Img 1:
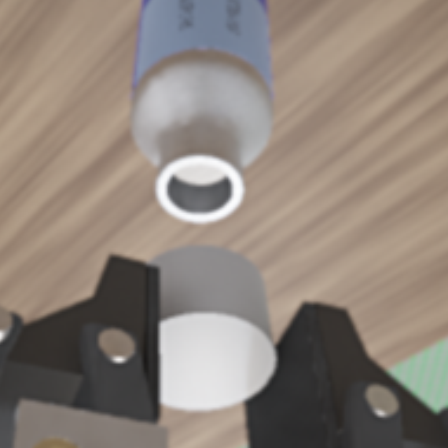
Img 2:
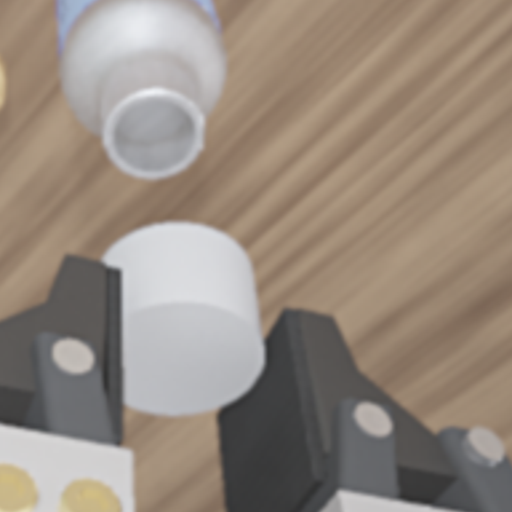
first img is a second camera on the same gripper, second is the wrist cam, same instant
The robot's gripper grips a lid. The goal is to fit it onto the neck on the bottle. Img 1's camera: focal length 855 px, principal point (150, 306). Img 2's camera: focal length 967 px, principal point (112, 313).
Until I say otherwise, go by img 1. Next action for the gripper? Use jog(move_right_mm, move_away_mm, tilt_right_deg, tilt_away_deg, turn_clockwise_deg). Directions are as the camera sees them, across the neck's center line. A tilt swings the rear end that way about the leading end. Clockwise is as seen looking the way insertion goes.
jog(0.0, 4.9, -3, 4, 0)
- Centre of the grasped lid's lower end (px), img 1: (197, 294)
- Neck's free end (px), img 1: (199, 190)
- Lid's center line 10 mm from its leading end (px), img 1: (199, 340)
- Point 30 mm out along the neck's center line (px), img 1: (196, 311)
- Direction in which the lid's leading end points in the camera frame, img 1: [0.00, -0.72, 0.70]
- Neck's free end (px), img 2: (154, 136)
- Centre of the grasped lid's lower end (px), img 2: (173, 282)
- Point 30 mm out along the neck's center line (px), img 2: (173, 252)
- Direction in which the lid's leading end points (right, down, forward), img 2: [0.00, -0.72, 0.70]
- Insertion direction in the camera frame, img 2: [-0.06, -0.67, 0.74]
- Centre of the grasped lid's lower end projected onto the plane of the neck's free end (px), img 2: (154, 162)
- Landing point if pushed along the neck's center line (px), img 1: (200, 170)
